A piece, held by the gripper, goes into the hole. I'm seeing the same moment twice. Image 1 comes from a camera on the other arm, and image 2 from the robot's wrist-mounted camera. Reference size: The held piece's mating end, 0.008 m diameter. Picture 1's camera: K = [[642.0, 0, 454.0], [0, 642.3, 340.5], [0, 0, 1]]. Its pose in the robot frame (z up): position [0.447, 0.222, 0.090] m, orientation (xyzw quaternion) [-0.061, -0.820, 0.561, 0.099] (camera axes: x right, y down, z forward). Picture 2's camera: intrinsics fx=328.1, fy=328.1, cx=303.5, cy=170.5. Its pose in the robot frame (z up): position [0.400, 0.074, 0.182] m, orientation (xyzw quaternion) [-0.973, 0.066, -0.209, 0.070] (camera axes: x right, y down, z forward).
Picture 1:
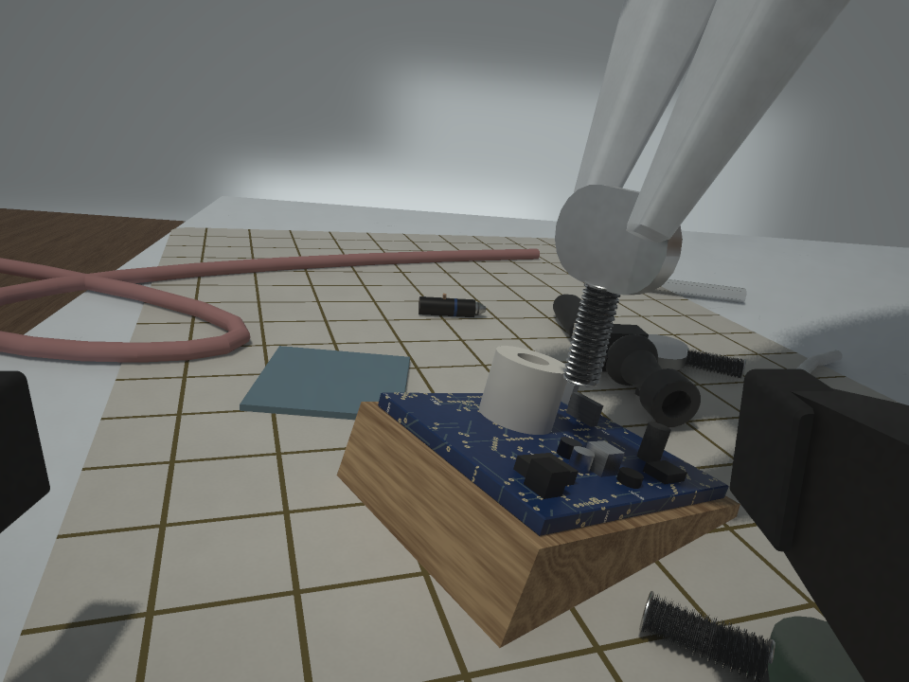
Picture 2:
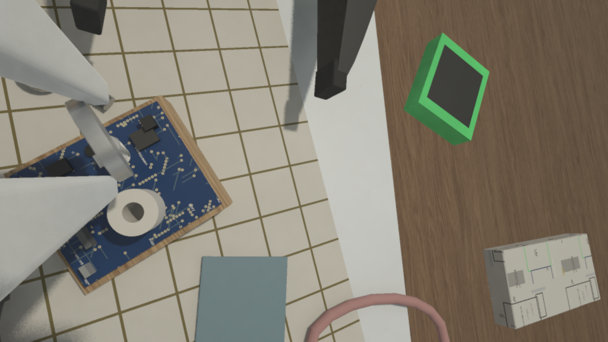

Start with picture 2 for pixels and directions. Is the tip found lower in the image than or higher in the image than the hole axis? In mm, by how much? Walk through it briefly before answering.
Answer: Tip at (119, 156), hole at (133, 212)
Gap along the axis ≈ 2.9 mm
Pushed straight in, it lands at (121, 157)
Its miss has a component of 54.8 px up in the image
Scale that way ≈ 2.46 px/mm
Offset = 54.8 / 2.46 = 22.3 mm
Final answer: higher, 22.3 mm

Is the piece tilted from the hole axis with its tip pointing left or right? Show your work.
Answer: Tip at (119, 156)
30 mm back along its center line: (101, 140)
If it were straight, that would be at (89, 147)
The difference has a component of 11.8 px right
At about 3.6 px/mm, that's 11.8 / 3.6 = 3.3 mm
Its back end leans asin(3.3 / 30) = 6° that way, so its tip points left
Final answer: left

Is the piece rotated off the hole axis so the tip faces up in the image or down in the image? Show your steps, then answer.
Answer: Tip at (119, 156)
30 mm back along its center line: (101, 140)
If it were straight, that would be at (89, 147)
The difference has a component of 7.3 px up in the image
At about 3.2 px/mm, that's 7.3 / 3.2 = 2.3 mm
Its back end leans asin(2.3 / 30) = 4° that way, so its tip points down in the image
Final answer: down
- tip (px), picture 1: (580, 380)
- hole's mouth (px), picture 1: (533, 359)
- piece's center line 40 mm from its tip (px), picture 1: (625, 193)
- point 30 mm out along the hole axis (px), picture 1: (569, 241)
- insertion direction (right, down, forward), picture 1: [-0.26, 0.94, 0.22]
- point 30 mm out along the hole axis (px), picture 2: (107, 218)
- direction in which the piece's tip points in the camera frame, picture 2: [-0.33, 0.13, 0.93]
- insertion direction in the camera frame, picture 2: [-0.23, 0.06, 0.97]
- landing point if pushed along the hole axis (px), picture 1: (576, 392)

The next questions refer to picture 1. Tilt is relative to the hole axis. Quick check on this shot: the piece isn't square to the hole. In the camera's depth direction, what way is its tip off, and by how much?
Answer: Away from the camera, 6°
